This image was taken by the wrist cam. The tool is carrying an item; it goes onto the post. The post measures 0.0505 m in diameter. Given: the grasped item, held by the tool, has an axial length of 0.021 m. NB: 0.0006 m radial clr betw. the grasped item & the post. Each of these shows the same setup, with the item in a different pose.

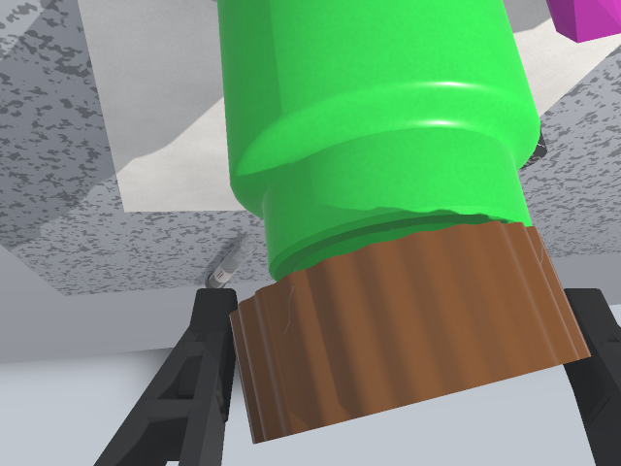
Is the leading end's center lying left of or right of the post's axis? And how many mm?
3.7 mm left

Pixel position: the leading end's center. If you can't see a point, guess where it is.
(382, 286)

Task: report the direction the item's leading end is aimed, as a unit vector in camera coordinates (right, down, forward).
[-0.24, -0.91, 0.33]

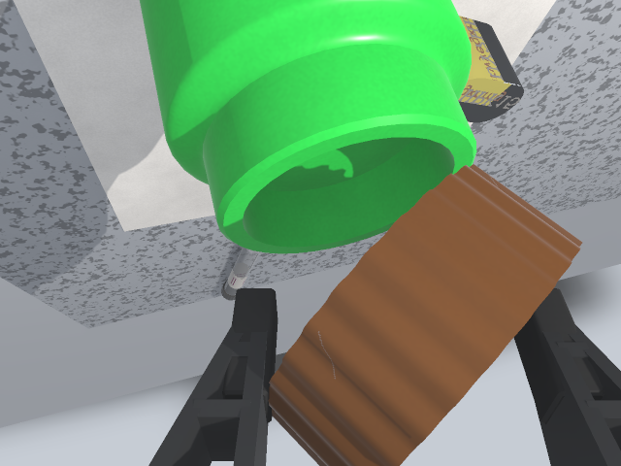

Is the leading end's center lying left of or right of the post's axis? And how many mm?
0.6 mm left

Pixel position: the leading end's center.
(375, 290)

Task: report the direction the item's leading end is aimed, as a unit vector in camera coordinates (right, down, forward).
[-0.72, -0.62, 0.31]

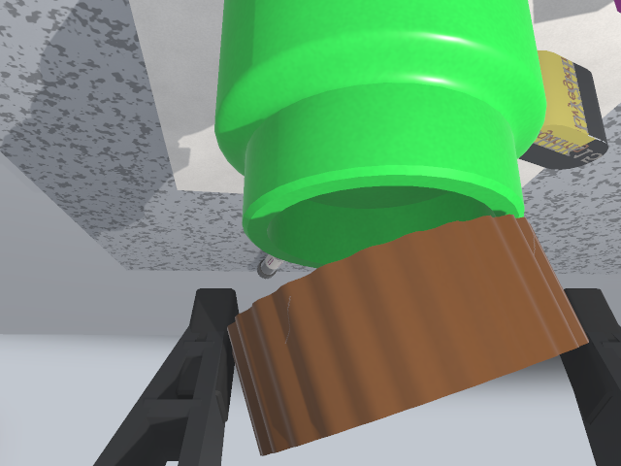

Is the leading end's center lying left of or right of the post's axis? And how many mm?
0.8 mm left

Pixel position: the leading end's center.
(377, 287)

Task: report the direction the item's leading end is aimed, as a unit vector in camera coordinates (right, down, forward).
[-0.31, -0.89, 0.32]

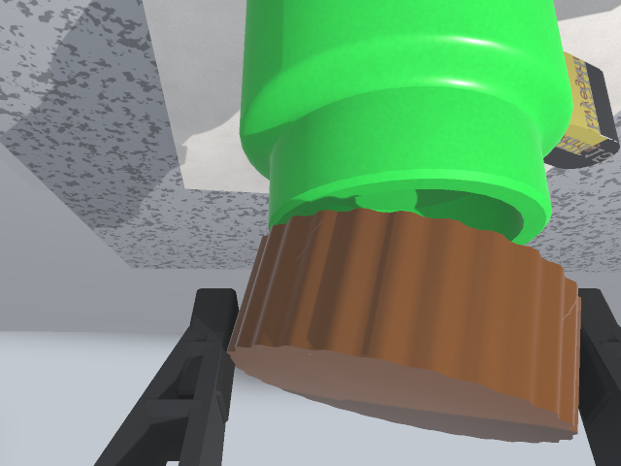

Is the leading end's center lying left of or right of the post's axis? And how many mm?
0.1 mm right

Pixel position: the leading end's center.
(408, 286)

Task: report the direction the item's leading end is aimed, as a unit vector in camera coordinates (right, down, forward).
[0.23, -0.88, 0.41]

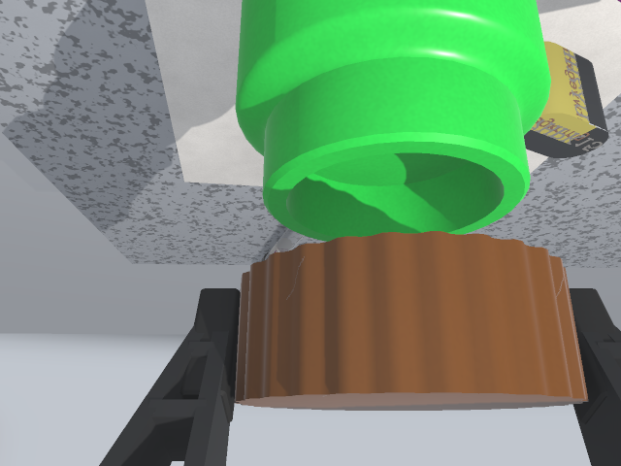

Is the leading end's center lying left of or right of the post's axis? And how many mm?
0.2 mm left

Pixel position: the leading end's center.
(395, 286)

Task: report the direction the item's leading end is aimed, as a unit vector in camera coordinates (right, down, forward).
[0.00, -0.94, 0.35]

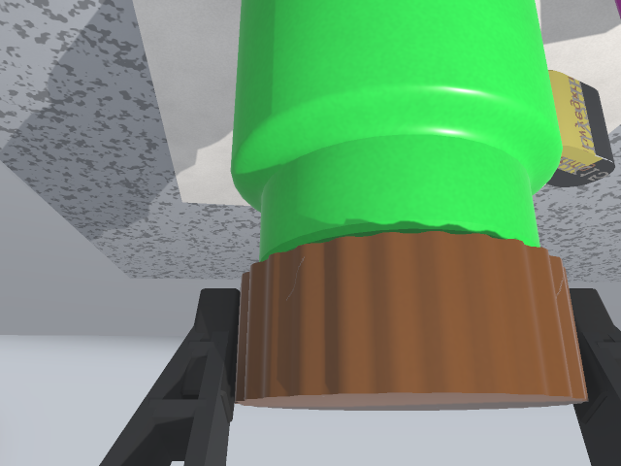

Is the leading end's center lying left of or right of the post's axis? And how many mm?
0.0 mm

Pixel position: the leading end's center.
(395, 286)

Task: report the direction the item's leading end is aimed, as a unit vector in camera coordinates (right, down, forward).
[0.00, -0.94, 0.35]

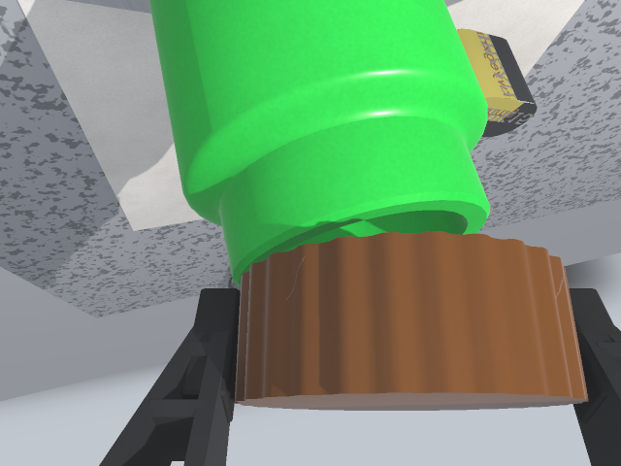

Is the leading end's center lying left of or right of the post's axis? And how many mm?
4.4 mm right

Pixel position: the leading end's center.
(395, 286)

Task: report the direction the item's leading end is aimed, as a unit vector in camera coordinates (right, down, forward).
[0.00, -0.94, 0.35]

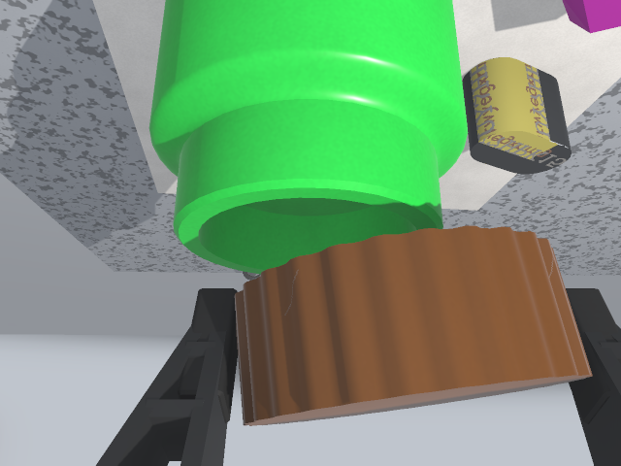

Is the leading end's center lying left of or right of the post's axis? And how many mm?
14.9 mm right

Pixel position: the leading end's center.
(389, 286)

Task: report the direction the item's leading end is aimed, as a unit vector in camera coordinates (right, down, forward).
[-0.13, -0.92, 0.36]
